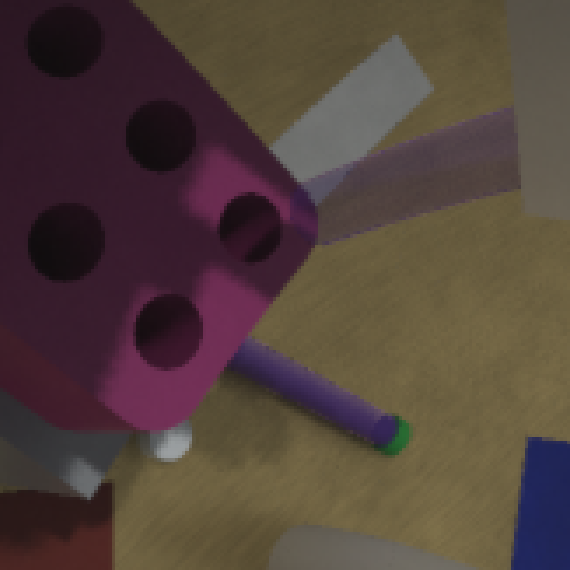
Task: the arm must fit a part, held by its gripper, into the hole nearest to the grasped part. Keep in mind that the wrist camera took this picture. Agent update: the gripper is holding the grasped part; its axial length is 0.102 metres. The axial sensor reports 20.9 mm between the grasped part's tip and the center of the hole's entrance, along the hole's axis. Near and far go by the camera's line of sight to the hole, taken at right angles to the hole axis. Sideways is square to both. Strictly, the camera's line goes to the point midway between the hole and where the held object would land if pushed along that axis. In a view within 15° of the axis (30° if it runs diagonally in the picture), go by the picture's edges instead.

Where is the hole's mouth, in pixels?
[251, 228]
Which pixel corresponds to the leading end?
[315, 213]
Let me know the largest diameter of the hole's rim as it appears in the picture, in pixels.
70
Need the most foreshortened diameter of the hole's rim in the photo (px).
63
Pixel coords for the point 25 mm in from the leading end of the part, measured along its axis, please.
[400, 182]
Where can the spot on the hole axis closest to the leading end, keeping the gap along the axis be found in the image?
[304, 213]
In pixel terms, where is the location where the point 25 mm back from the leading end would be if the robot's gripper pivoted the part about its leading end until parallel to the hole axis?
[393, 196]
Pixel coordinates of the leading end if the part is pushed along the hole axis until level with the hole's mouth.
[260, 227]
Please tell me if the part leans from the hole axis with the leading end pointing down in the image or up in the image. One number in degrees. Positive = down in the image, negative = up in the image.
6
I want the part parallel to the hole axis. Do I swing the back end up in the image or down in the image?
Down
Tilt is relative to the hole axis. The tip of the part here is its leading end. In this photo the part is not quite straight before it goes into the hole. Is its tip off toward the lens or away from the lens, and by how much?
Toward the lens, 6°
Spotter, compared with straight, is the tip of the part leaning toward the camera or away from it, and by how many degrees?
Toward the camera, 6°
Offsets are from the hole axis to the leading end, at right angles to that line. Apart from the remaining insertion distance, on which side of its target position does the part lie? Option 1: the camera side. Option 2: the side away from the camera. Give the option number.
2
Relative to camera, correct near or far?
Near
